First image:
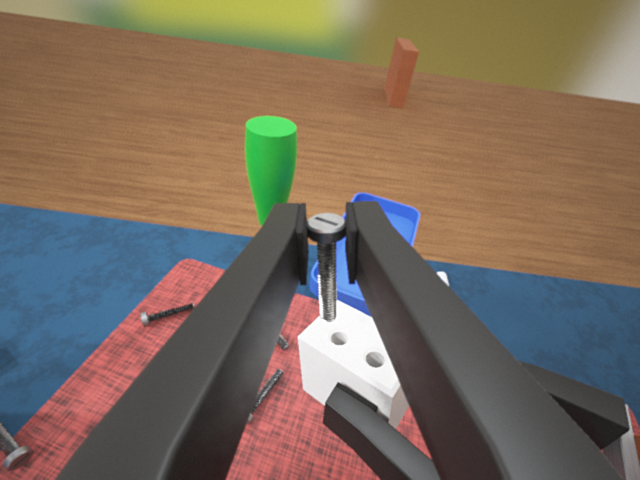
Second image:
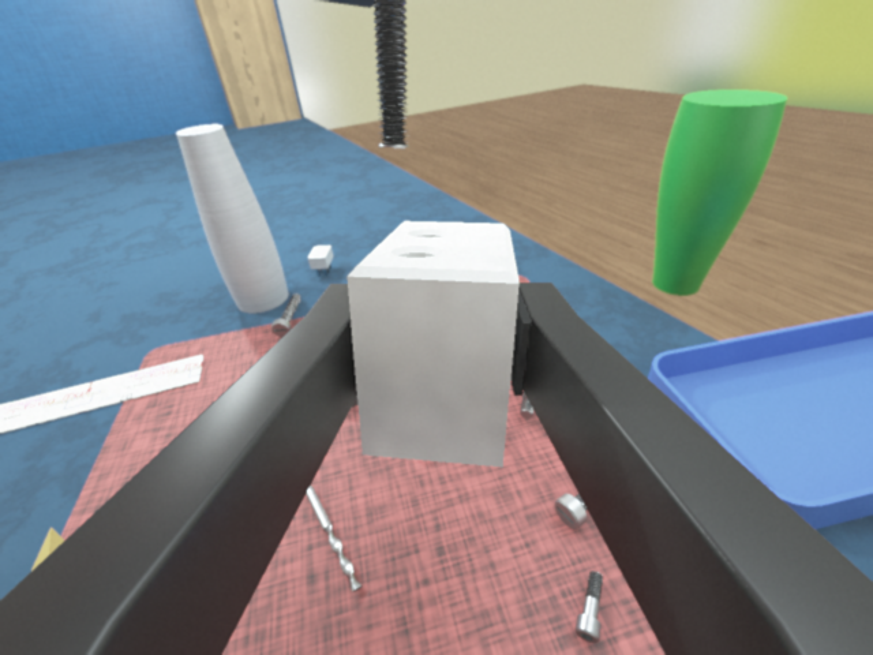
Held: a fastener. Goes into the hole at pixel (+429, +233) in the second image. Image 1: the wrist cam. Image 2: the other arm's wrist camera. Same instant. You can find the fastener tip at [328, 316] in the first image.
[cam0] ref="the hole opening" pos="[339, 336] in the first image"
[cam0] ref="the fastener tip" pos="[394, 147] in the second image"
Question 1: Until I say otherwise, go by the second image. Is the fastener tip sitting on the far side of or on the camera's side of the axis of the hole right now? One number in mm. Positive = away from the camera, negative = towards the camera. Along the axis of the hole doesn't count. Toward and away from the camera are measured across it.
1.3
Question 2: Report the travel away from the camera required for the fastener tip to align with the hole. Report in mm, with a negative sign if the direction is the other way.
-1.3
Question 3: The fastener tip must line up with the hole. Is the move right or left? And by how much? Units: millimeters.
right, 9.0 mm
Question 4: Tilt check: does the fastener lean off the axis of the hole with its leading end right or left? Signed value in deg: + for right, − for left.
0
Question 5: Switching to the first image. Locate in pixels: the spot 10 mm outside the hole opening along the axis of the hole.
[339, 322]
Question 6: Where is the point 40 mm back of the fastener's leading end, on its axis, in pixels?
[326, 243]
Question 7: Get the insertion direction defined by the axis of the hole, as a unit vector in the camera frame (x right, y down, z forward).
[0.03, 0.85, 0.53]
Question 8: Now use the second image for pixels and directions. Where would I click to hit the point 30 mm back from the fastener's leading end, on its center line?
[390, 6]
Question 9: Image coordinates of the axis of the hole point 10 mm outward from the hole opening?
[428, 196]
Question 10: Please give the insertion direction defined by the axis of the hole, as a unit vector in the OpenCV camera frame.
[0.00, 0.91, 0.41]
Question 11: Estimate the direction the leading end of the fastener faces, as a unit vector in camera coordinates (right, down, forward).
[-0.01, 0.91, 0.41]
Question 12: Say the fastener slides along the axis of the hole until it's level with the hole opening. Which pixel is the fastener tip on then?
[396, 232]
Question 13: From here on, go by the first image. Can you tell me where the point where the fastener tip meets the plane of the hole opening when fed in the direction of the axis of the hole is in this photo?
[329, 348]
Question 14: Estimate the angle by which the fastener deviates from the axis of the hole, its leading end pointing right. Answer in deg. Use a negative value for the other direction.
0
